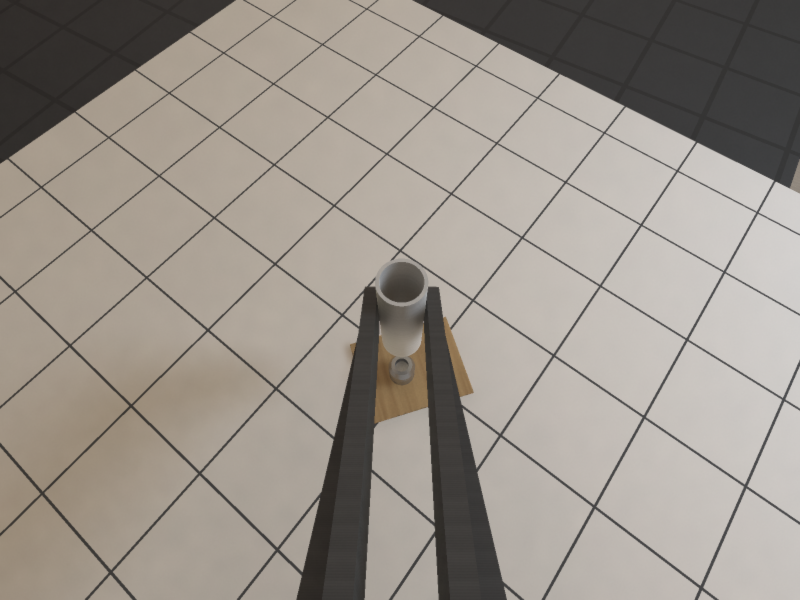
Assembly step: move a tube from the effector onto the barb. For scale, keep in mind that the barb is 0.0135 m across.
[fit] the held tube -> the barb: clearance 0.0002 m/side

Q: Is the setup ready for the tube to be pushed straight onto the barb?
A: Yes. It's lined up and straight, so push it straight on.
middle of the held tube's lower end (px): (401, 338)
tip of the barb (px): (401, 364)
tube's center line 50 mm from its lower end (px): (401, 285)
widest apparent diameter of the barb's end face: 21 px
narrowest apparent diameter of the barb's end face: 20 px
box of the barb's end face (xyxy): [391, 354, 412, 375]
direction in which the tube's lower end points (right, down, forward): [0.00, 0.41, 0.91]
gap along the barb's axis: 41.5 mm
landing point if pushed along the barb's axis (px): (401, 365)
